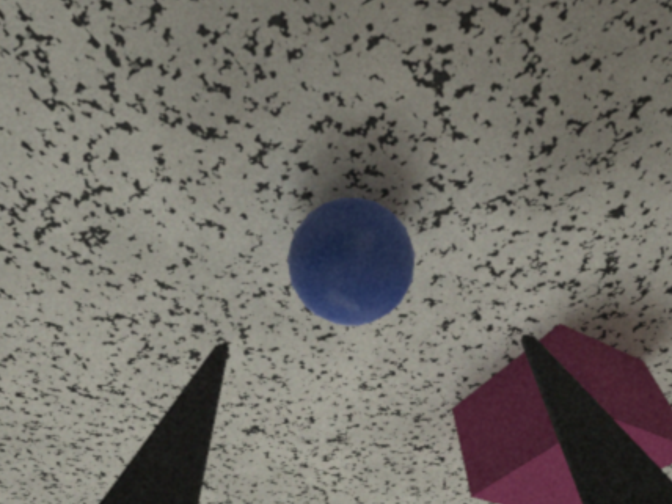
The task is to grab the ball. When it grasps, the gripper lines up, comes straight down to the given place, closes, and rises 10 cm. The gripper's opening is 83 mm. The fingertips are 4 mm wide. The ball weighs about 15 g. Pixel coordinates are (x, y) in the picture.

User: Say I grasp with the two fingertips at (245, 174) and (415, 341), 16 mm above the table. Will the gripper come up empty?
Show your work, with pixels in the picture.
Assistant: Way in: clear.
The fingers overlap it by 19 mm from their tips.
Width at the pads: 34 mm
Once gripped, the pads press on it about 20° from head-on.
Weight: about 15 g
Center of mass: (351, 261), 5 mm horizontally from the middle of where it's gripped
The pads can hold that.
Answer: No.
